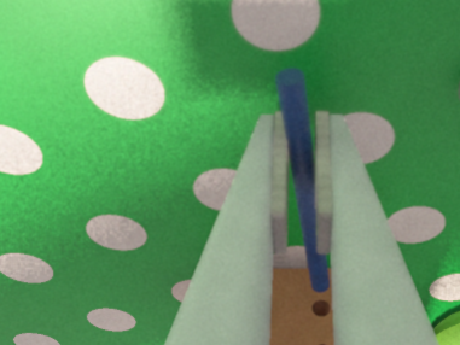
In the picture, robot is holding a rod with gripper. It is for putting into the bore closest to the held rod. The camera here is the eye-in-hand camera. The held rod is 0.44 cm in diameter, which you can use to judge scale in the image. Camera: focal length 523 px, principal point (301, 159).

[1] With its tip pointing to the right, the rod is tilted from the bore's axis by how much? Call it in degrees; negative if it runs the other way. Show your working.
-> Tip at (320, 284)
50 mm back along its center line: (296, 125)
If it were straight, that would be at (328, 124)
The difference has a component of 31.2 px to the left
At about 6.01 px/mm, that's 31.2 / 6.01 = 5.2 mm
Its back end leans asin(5.2 / 50) = 6° that way, so its tip points to the right
Answer: 6
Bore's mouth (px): (321, 308)
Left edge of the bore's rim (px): (311, 307)
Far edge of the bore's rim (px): (321, 299)
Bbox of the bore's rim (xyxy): [311, 299, 330, 316]
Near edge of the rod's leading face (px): (320, 292)
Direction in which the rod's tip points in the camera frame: [0.10, 0.70, 0.71]
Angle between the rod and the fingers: 92°
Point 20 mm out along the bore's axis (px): (323, 262)
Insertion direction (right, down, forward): [0.00, 0.70, 0.71]
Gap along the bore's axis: 10.2 mm
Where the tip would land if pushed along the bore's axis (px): (319, 306)
